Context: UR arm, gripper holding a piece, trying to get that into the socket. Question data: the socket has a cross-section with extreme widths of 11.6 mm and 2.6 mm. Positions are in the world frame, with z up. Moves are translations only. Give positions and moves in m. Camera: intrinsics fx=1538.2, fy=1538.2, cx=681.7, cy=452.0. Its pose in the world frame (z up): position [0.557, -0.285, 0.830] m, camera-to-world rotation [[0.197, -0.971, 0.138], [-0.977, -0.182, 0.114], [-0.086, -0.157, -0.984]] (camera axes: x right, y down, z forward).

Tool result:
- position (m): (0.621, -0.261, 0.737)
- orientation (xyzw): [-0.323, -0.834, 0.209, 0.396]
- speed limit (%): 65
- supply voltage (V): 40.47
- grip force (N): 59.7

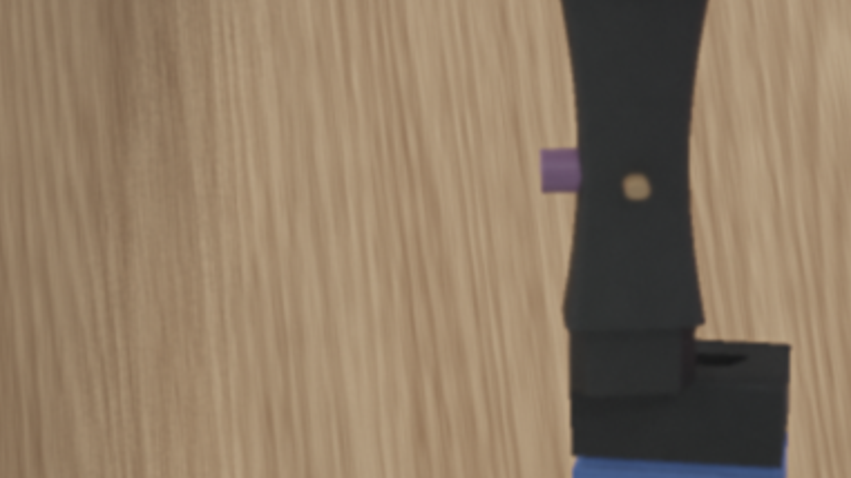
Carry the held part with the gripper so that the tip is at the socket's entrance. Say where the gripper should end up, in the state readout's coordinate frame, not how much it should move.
(0.626, -0.264, 0.730)
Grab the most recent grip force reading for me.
59.7 N
